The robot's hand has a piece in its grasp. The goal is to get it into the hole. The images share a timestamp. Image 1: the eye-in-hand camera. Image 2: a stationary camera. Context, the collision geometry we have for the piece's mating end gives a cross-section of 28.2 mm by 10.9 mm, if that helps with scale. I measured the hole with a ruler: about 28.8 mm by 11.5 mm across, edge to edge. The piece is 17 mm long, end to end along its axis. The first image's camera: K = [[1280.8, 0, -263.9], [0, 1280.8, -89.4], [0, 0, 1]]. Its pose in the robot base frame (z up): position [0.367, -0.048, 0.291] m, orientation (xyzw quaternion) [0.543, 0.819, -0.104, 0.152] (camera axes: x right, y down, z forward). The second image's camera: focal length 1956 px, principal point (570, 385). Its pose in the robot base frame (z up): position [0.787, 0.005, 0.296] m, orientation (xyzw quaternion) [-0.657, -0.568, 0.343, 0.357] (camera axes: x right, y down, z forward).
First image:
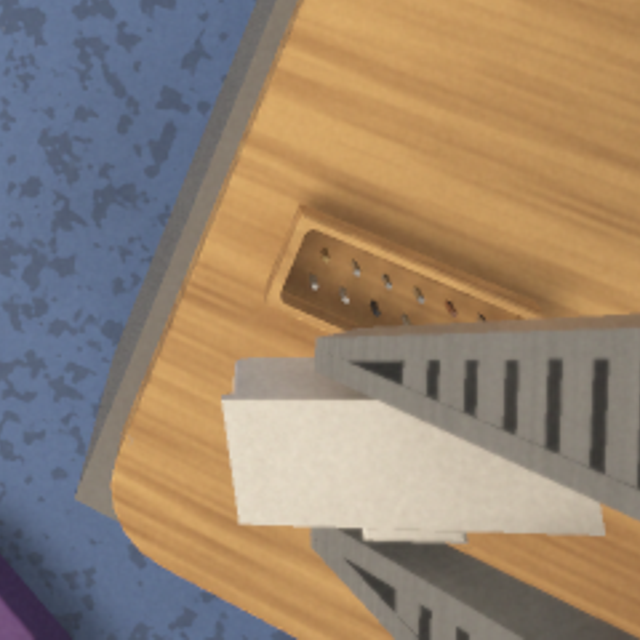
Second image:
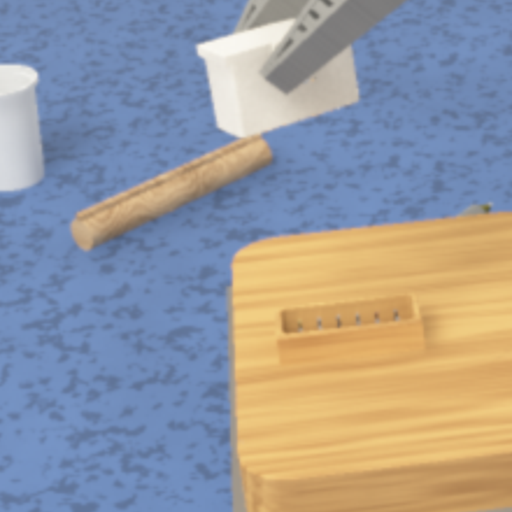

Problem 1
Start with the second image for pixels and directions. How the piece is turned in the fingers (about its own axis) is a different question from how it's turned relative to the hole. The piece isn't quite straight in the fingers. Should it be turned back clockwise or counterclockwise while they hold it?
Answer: It should be turned back clockwise, 9 degrees.
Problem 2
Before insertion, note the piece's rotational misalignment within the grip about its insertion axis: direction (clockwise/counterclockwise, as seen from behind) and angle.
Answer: Counterclockwise, 9°
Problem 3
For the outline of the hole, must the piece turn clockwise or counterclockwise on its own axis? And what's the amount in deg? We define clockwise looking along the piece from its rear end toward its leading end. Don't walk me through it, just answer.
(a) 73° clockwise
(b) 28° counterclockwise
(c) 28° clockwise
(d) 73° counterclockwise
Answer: c
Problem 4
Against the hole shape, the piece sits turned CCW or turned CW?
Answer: CCW
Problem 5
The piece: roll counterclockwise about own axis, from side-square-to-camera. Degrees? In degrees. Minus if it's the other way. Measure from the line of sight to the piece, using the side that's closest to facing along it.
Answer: 27
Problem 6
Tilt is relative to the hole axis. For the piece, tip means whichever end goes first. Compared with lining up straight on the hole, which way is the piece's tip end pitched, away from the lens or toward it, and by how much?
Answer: Toward the lens, 4°
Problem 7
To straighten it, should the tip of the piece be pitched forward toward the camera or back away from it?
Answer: The tip should be pitched back away from the camera.
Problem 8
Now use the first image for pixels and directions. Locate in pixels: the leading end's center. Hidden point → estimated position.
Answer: (385, 409)
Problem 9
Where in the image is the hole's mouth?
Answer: (400, 310)
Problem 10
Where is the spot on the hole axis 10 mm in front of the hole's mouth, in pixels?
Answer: (409, 332)
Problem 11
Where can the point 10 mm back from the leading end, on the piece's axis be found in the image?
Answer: (395, 439)
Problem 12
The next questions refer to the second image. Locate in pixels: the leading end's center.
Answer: (289, 114)
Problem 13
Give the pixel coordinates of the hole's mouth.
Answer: (347, 313)
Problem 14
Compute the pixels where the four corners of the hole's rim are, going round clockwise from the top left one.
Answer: (280, 309), (411, 294), (415, 318), (282, 334)
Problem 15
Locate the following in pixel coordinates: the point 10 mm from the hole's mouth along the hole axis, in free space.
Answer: (342, 273)
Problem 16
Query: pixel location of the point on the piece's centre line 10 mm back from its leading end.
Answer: (281, 67)
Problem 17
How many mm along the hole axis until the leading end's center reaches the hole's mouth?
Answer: 47.5 mm
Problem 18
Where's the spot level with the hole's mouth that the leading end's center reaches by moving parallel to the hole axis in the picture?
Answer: (315, 317)
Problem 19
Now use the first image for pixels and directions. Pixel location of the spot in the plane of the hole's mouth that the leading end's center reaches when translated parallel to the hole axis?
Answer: (347, 286)
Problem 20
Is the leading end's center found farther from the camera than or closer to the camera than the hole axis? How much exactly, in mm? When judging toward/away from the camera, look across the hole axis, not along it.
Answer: 4.5 mm closer
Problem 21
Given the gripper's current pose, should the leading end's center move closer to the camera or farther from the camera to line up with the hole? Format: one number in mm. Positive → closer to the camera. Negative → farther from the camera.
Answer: -4.5
